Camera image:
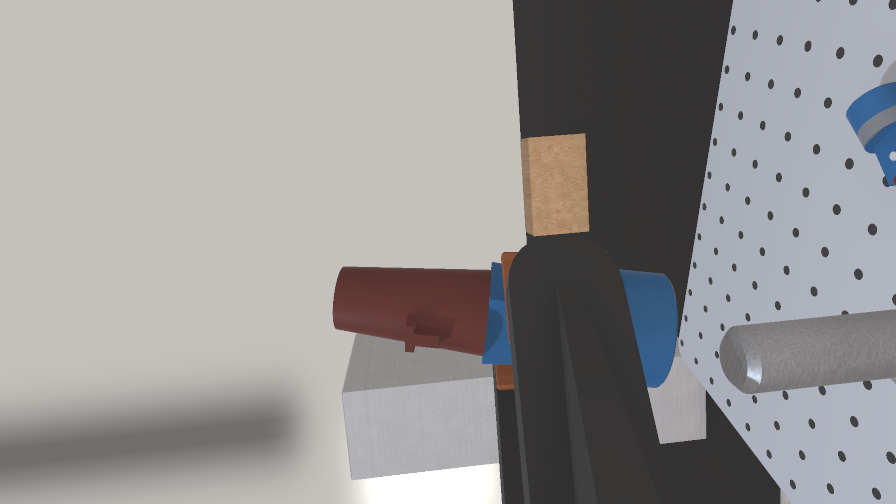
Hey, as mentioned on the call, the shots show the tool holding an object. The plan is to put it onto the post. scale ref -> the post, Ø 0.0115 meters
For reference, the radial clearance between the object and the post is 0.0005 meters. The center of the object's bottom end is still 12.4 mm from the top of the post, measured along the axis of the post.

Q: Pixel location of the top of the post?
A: (732, 360)
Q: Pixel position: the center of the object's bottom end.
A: (658, 330)
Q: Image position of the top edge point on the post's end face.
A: (727, 335)
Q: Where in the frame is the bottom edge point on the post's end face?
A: (737, 386)
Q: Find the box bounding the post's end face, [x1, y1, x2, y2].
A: [719, 335, 747, 385]
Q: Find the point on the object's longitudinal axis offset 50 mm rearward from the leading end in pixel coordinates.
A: (366, 300)
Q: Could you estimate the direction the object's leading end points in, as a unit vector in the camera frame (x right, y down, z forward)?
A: [0.99, 0.10, -0.05]
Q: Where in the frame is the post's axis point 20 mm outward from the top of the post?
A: (618, 372)
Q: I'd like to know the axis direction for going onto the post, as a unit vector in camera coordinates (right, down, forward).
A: [0.99, -0.09, 0.07]
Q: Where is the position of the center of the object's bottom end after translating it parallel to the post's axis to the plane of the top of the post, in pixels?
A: (728, 323)
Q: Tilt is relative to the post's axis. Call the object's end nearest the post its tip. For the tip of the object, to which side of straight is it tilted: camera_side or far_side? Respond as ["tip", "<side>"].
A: ["tip", "camera_side"]
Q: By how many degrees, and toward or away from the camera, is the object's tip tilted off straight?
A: 5 degrees, toward the camera.
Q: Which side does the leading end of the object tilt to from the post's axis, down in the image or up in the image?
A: down
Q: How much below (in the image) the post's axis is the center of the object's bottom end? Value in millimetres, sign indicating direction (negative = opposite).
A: -6
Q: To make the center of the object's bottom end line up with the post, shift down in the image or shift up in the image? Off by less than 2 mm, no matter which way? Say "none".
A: down
